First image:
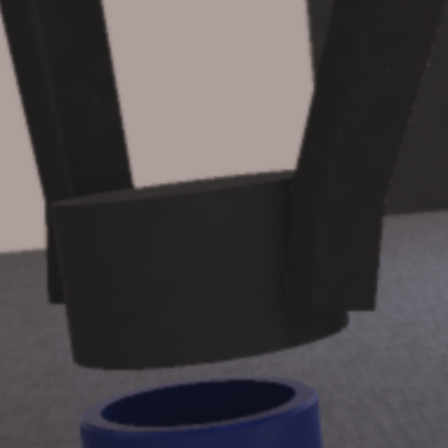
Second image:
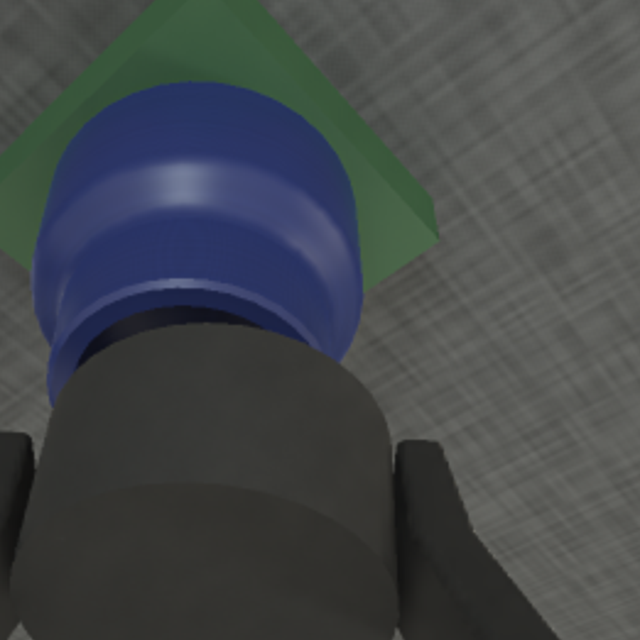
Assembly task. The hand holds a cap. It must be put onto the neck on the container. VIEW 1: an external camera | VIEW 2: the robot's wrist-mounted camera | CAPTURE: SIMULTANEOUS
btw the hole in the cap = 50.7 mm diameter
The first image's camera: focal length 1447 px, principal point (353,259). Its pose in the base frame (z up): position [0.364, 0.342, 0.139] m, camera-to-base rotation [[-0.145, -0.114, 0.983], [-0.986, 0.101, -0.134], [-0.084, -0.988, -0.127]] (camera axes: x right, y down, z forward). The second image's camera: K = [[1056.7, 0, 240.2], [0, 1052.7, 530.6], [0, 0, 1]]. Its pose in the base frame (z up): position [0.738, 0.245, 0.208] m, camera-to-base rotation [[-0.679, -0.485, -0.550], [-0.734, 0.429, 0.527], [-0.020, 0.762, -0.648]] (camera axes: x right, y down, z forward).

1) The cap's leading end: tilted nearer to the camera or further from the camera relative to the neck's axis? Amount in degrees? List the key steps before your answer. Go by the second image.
If it were straight, the cap would be seen about 46° from end-on
It's seen about 46° from end-on
Its back end leans 46 - 46 = 0°
=> 0 deg
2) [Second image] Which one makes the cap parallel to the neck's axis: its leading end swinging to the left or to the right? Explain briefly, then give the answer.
Leading end at (219,457)
30 mm back along its center line: (204,606)
If it were straight, that would be at (212,606)
The difference has a component of 8.3 px to the left
At about 6.95 px/mm, that's 8.3 / 6.95 = 1.2 mm
Its back end leans asin(1.2 / 30) = 2° that way, so its leading end points to the right
=> Left
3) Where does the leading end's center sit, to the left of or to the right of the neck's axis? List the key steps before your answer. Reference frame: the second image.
Leading end at (219,457), neck at (189,400)
Gap along the axis ≈ 13.2 mm
Pushed straight on, it lands at (222,402)
Its miss has a component of 32.3 px to the right
Scale that way ≈ 5.88 px/mm
Offset = 32.3 / 5.88 = 5.5 mm
=> Right
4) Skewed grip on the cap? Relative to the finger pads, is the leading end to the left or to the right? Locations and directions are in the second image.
Right
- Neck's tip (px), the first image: (198,401)
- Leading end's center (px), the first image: (212,340)
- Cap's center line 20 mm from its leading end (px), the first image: (199,241)
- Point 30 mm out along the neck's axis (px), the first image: (184,256)
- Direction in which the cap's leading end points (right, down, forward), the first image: [0.12, 0.99, 0.11]
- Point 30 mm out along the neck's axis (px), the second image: (179,534)
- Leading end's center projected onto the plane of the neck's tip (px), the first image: (218,403)
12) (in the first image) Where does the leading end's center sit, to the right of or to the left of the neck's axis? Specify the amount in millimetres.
3.9 mm right
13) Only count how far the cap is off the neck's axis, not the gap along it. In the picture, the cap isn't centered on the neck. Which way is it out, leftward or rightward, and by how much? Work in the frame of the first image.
Rightward, 3.9 mm
